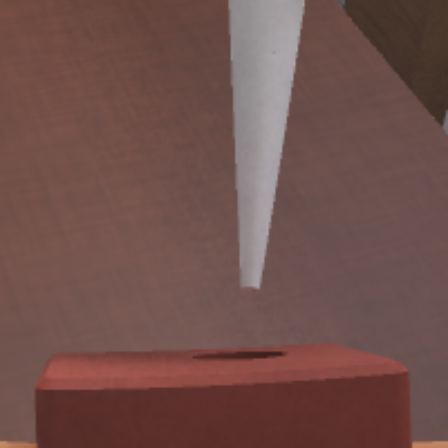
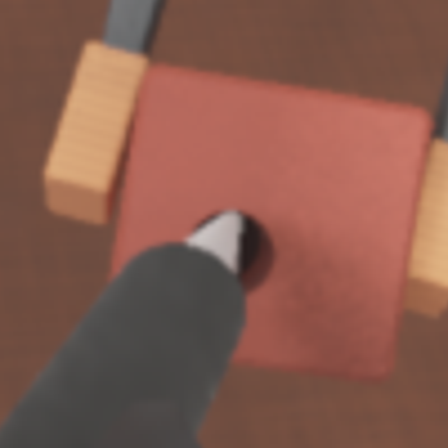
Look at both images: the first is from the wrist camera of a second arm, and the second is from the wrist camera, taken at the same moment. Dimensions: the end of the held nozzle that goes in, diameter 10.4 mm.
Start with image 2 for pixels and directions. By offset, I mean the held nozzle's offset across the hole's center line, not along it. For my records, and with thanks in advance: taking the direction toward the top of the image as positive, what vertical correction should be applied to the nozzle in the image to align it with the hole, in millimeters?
-5 mm
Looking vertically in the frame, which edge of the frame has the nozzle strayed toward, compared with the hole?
The top edge
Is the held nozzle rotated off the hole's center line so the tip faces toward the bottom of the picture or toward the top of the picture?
Up
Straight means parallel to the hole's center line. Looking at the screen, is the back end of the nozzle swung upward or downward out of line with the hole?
downward
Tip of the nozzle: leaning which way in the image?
Right
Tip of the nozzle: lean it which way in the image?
Left
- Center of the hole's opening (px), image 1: (240, 355)
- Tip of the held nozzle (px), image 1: (250, 288)
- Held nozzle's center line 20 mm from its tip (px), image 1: (259, 125)
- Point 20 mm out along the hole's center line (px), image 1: (233, 187)
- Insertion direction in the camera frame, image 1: [0.04, 0.96, -0.29]
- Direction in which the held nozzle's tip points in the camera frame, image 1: [-0.07, 0.86, -0.50]
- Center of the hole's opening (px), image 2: (230, 254)
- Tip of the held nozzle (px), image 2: (231, 220)
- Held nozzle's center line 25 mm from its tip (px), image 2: (201, 269)
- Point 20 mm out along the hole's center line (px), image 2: (235, 262)
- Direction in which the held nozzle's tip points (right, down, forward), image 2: [0.02, -0.20, 0.98]
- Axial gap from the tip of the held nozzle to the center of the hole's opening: 8 mm
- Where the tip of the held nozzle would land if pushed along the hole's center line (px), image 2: (229, 218)
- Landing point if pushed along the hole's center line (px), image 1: (252, 358)
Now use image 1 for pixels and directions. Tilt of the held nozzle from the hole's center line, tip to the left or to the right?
Left
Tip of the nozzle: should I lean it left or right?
Right.
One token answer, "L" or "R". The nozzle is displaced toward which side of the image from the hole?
R
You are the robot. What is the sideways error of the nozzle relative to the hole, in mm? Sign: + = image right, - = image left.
+1 mm
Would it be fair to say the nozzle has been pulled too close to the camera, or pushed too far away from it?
pulled
